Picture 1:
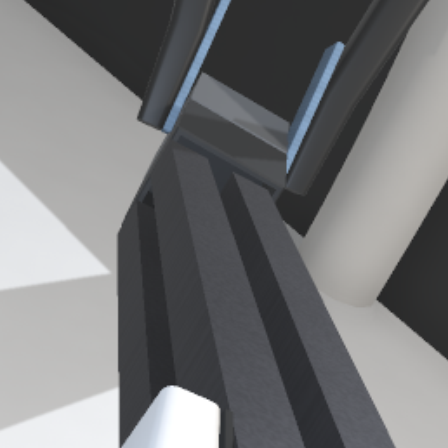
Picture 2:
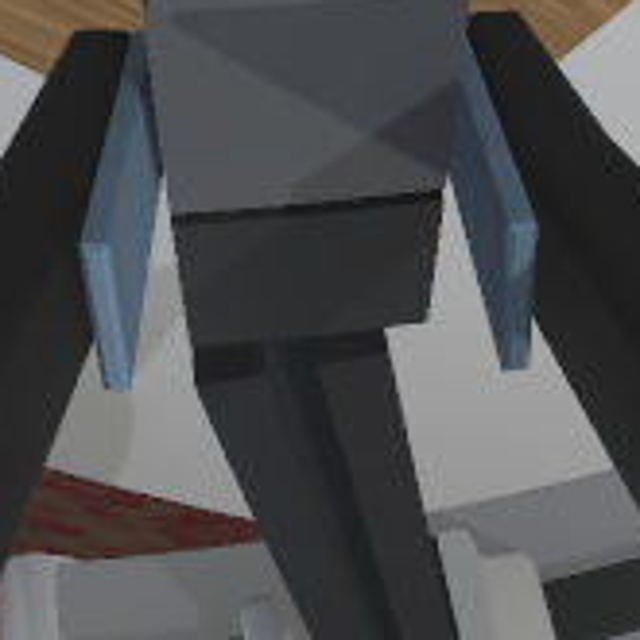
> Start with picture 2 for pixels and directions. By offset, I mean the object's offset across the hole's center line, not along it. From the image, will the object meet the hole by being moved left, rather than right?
No

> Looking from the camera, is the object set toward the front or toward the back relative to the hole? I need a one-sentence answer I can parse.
It is set toward the front.

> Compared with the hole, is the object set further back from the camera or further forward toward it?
Further forward

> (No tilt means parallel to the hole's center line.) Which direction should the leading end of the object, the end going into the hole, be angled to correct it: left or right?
right

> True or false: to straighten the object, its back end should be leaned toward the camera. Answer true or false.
false
